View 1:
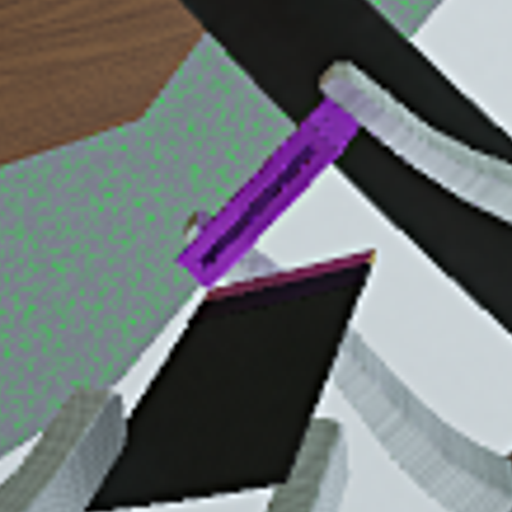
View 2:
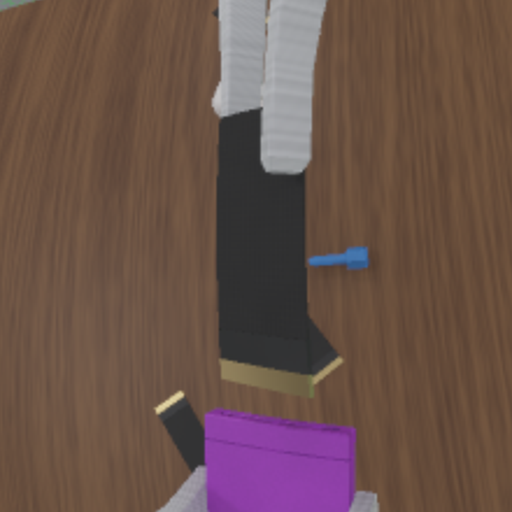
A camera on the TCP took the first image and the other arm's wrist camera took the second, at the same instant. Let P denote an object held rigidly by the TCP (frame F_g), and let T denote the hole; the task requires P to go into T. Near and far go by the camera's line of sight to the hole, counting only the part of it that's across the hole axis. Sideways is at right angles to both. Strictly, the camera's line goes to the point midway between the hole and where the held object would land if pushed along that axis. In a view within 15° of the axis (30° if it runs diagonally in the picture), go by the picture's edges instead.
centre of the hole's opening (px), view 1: (255, 208)
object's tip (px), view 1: (290, 273)
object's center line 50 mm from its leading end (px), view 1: (177, 491)
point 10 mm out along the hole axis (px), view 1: (236, 230)
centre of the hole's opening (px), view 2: (278, 421)
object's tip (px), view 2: (264, 387)
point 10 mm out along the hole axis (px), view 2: (279, 373)
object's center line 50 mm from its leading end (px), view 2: (259, 116)
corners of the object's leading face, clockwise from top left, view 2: (221, 378), (225, 377), (314, 397), (309, 398)
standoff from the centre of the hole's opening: 8.5 mm
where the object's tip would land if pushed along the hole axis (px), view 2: (263, 431)
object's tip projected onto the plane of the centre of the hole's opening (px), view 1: (304, 252)
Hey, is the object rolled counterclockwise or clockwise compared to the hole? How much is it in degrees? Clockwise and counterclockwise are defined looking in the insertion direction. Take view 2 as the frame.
clockwise, 28.4°
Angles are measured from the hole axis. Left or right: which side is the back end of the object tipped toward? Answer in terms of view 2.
Left
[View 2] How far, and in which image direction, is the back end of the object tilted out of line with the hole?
5.7° to the left
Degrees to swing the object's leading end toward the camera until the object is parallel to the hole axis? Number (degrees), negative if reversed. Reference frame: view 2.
1.3
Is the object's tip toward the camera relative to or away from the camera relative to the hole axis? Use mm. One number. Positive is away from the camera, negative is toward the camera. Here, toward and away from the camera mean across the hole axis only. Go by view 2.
-8.7
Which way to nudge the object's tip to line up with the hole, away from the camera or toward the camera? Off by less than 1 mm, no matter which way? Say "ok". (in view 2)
away
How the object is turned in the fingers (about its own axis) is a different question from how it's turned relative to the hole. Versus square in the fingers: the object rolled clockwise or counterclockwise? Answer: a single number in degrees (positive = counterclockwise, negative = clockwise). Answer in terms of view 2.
19.9
